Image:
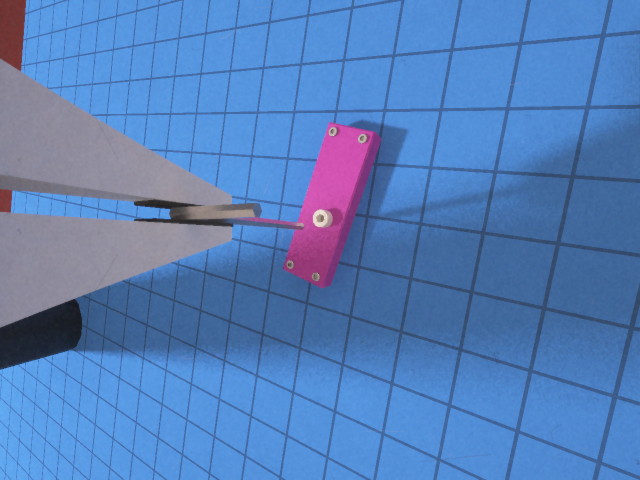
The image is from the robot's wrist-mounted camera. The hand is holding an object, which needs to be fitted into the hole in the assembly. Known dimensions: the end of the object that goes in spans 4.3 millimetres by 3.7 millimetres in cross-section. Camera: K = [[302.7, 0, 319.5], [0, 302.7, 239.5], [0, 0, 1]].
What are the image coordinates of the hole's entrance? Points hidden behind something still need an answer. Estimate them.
(320, 218)

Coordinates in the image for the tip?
(301, 226)

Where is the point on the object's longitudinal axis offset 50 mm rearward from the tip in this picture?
(245, 220)

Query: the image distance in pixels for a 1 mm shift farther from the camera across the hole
1.5

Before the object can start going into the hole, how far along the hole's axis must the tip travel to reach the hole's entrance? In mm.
11.2 mm

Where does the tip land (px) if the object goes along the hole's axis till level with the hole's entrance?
(310, 227)

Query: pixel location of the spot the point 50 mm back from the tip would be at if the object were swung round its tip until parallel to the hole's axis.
(240, 222)

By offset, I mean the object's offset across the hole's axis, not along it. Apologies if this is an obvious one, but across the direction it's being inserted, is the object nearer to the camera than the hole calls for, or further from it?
further

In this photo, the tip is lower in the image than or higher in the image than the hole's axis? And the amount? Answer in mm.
Lower, 5.9 mm

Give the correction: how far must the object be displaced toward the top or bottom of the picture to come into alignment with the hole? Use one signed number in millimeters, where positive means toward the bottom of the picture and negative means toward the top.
-5.9 mm

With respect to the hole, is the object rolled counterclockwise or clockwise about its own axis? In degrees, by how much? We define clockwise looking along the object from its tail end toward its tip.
Hard to tell from this view: probably between 6° counterclockwise and 42° counterclockwise. A closer look or another angle would help.

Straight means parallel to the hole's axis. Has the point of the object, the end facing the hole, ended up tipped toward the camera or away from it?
Away from it

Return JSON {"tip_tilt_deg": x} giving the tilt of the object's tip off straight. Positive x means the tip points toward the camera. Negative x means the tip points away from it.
{"tip_tilt_deg": -3}
